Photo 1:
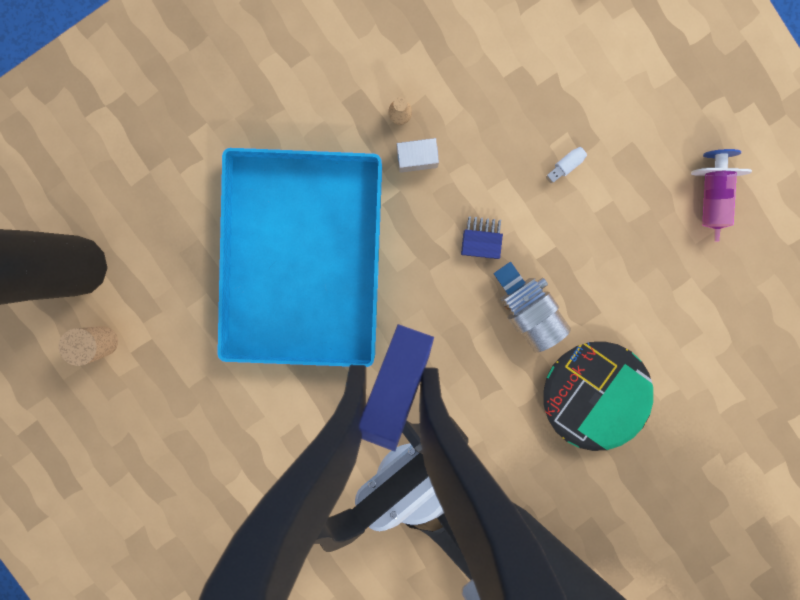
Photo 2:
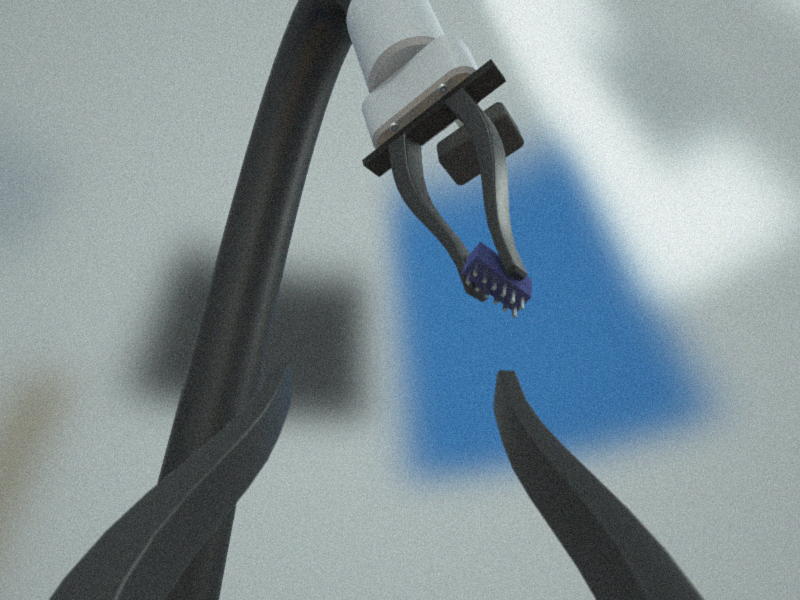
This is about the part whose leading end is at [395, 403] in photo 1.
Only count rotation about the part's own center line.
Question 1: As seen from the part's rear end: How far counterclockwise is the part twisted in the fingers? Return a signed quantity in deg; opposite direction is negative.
-18.3

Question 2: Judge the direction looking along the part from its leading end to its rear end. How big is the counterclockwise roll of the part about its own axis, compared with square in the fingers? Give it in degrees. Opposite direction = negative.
18.3

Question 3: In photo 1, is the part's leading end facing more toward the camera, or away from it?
away

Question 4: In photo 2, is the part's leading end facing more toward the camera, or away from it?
toward

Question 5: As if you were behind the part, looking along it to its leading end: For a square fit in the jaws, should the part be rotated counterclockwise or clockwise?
counterclockwise

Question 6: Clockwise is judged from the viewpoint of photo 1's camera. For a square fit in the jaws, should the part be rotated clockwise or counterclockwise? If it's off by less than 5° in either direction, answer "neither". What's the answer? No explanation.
counterclockwise
